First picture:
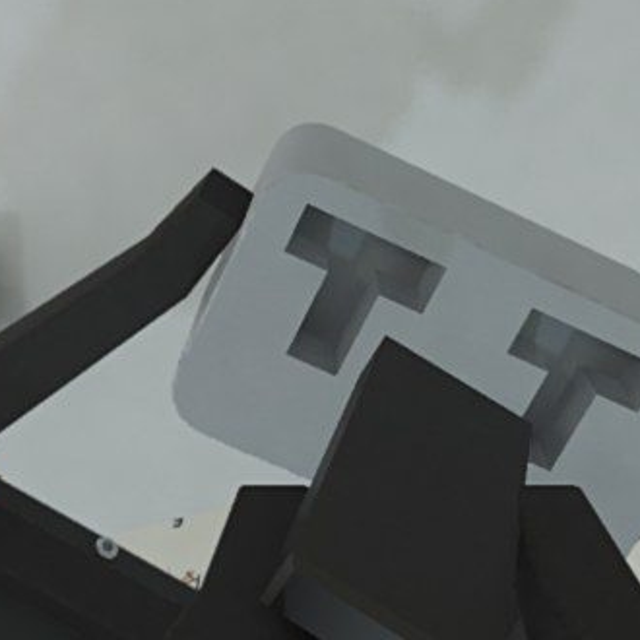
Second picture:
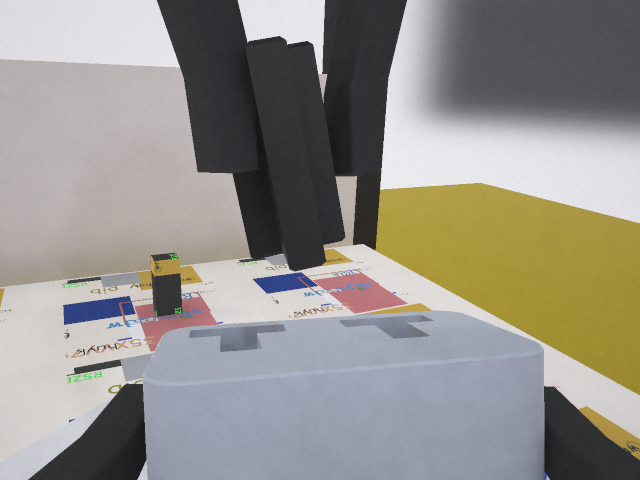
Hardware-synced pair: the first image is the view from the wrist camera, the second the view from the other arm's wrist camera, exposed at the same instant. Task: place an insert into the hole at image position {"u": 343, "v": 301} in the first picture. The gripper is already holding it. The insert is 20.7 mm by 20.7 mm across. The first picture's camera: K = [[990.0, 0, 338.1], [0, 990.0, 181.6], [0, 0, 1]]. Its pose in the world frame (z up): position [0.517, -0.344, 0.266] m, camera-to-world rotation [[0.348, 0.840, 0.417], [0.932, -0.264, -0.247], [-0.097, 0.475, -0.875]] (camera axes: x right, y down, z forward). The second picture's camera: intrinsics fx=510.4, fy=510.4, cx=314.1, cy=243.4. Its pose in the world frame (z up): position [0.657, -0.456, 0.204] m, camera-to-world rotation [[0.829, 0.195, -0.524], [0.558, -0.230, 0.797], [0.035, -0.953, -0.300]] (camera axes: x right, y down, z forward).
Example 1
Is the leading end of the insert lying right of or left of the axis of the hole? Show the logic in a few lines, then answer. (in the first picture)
Leading end at [418, 433], hole at [343, 301]
Gap along the axis ≈ 17.5 mm
Pushed straight in, it lands at [409, 372]
Its miss has a component of 59.0 px right
Scale that way ≈ 7.04 px/mm
Offset = 59.0 / 7.04 = 8.4 mm
Answer: right
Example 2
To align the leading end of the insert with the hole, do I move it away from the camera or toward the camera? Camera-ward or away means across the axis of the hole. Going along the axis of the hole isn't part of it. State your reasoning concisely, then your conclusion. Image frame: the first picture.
The first picture: leading end at [418, 433], hole at [343, 301]
The second picture: leading end at [301, 255], hole at [239, 337]
Let g be the gap along the axis, d the offset away from the first picture's camera, and s the offset to the right in the first picture
s ≈ 8.4 mm
In the first picture it looks 16.6 mm out along the axis: 0.37 g + 0.93 d - 0.08 s = 16.6
In the second picture it looks 15.9 mm out along the axis: 0.97 g - 0.19 d + 0.12 s = 15.9
Solving: g = 17.6 mm, d = 11.6 mm
Answer: toward
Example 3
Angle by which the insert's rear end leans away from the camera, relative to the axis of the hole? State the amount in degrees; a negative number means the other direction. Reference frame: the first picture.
4
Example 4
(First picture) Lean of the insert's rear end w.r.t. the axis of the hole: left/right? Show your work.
Leading end at [418, 433]
30 mm back along its center line: [366, 603]
If it were straight, that would be at [442, 588]
The difference has a component of 76.9 px left
At about 10.22 px/mm, that's 76.9 / 10.22 = 7.5 mm
Its rear end leans asin(7.5 / 30) = 14° that way, so its leading end points right
Answer: left
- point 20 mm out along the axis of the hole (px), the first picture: [344, 363]
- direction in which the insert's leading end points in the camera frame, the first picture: [0.25, -0.33, 0.91]
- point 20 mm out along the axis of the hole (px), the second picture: [235, 244]
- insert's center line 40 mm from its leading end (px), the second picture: [262, 53]
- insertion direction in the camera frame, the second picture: [0.03, 1.00, 0.05]
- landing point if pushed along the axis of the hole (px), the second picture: [304, 339]
